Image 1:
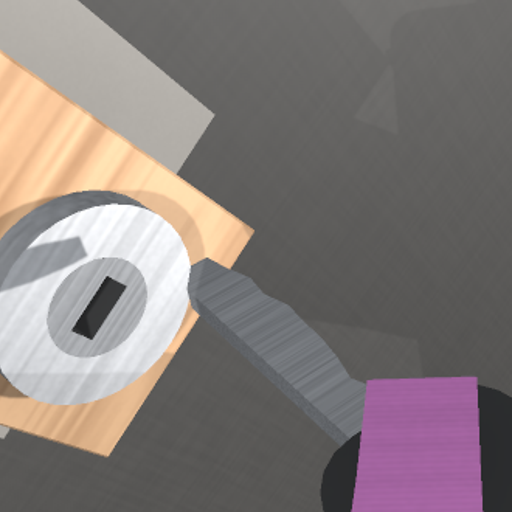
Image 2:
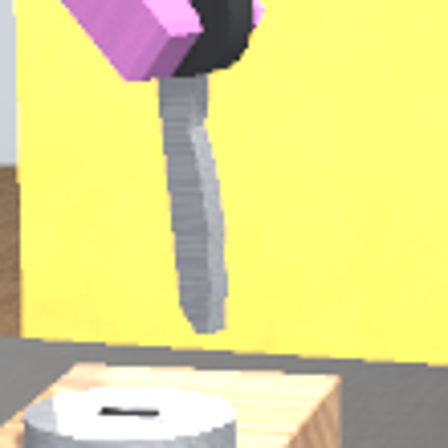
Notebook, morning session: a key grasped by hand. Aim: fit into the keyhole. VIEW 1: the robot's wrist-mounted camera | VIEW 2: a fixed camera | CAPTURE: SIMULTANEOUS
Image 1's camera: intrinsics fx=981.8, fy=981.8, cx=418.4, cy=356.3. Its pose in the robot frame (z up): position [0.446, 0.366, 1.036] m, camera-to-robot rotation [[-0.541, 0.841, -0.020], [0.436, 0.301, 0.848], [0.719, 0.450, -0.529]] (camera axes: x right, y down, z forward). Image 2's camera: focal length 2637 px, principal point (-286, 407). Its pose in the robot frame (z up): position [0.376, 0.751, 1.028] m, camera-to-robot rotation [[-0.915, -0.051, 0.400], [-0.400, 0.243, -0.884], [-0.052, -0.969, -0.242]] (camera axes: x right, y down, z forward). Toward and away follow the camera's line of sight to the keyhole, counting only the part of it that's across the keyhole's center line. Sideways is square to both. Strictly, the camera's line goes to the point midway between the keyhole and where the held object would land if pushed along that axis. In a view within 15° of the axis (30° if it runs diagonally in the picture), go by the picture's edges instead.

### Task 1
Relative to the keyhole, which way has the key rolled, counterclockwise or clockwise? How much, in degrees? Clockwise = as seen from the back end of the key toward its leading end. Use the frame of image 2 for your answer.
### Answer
Clockwise, 34 deg
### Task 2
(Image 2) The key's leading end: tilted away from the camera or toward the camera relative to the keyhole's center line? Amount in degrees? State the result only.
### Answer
Toward, 1 deg
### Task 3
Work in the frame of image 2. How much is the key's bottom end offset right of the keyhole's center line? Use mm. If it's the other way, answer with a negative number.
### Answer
9.9
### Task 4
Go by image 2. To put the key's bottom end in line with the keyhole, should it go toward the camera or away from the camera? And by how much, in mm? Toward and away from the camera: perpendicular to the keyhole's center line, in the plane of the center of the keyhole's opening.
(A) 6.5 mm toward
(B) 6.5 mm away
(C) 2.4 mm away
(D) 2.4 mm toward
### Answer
C
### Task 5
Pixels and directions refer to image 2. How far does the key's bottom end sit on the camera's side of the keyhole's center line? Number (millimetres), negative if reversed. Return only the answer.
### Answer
2.4
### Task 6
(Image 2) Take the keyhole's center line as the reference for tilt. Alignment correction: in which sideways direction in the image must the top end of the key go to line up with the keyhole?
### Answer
Right
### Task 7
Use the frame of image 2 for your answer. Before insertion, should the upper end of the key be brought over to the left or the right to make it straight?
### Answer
right
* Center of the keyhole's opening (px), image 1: (99, 308)
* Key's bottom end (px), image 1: (201, 270)
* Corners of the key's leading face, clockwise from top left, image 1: (190, 265), (206, 257), (211, 275), (195, 284)
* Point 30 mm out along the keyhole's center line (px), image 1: (262, 435)
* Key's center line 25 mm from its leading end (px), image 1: (341, 394)
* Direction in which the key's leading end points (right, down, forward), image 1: [-0.66, -0.53, 0.53]
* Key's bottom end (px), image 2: (210, 332)
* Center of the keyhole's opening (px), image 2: (128, 412)
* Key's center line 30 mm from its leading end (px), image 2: (184, 84)
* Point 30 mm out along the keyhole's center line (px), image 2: (125, 170)
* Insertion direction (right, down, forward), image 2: [0.05, 0.97, 0.24]
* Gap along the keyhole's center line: 10.6 mm
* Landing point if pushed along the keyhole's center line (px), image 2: (211, 416)
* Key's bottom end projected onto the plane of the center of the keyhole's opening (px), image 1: (146, 234)
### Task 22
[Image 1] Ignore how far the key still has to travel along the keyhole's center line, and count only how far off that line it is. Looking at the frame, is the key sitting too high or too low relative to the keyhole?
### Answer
Too high
